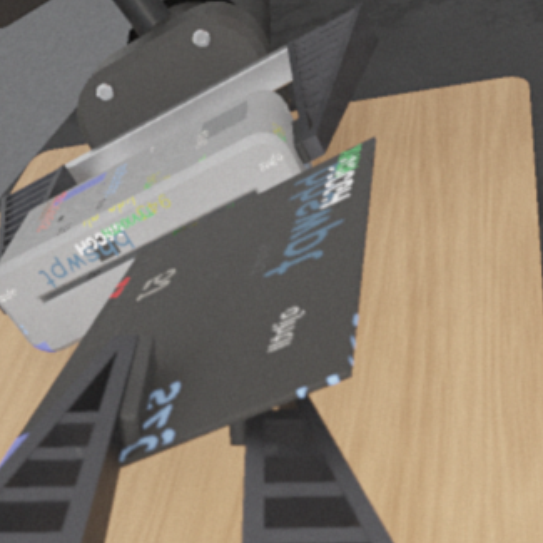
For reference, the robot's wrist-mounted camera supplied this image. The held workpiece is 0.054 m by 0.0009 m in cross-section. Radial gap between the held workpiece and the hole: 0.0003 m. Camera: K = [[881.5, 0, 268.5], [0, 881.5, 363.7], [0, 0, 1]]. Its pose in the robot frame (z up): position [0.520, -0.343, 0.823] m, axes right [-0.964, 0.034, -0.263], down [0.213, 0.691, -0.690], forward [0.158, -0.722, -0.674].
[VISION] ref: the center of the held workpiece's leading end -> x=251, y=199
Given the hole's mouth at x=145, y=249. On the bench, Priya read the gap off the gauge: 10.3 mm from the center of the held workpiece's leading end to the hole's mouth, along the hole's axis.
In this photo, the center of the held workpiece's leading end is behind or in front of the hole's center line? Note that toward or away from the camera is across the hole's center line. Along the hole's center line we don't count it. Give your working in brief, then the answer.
Tip at x=251, y=199, hole at x=145, y=249
Gap along the axis ≈ 10.3 mm
Pushed straight in, it lands at x=251, y=181
Its miss has a component of 86.8 px toward the viewer
Scale that way ≈ 4.42 px/mm
Offset = 86.8 / 4.42 = 19.6 mm
Answer: In front
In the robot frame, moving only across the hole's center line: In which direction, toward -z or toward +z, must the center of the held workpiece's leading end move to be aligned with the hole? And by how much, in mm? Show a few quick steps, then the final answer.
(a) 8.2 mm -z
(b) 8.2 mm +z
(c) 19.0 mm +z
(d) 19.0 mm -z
Move to the right ≈ -19.6 mm, along [-0.89, 0.07, -0.45]
Move away from the viewer ≈ 19.6 mm, along [0.45, 0.20, -0.87]
z: -19.6 × -0.45 + 19.6 × -0.87 = -8.2 mm
Answer: a
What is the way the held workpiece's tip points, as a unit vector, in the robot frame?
[-0.10, -0.96, -0.26]
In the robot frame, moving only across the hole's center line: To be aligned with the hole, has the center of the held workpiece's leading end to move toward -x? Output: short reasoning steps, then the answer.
Move to the right ≈ -19.6 mm, along [-0.89, 0.07, -0.45]
Move away from the viewer ≈ 19.6 mm, along [0.45, 0.20, -0.87]
x: -19.6 × -0.89 + 19.6 × 0.45 = 26.3 mm
Answer: No
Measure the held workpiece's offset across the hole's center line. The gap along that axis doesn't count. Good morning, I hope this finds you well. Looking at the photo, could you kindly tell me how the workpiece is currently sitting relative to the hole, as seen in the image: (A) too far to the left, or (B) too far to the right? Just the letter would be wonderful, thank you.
B
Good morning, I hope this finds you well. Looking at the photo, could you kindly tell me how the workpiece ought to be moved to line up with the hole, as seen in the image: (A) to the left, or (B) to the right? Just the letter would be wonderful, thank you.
A
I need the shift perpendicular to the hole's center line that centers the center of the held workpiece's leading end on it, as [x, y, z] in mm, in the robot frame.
[26.3, 2.6, -8.3]
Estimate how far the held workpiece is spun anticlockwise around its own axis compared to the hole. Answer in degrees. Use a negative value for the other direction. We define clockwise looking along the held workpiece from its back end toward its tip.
+2
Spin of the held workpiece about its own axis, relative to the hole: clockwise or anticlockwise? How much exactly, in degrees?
Anticlockwise, 2 deg
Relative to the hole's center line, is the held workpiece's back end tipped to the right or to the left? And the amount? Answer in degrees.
Left, 8 deg
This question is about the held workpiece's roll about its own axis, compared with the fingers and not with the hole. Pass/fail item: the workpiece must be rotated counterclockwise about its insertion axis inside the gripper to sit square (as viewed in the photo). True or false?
False
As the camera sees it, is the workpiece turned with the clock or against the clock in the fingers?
against
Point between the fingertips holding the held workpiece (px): x=194, y=349
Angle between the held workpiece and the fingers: 8 deg
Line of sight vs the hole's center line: 25 deg
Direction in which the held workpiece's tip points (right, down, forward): [0.13, -0.50, 0.85]
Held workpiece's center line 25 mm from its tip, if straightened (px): x=249, y=251
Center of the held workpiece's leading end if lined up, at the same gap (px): x=139, y=270
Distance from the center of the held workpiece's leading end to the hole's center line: 27.7 mm
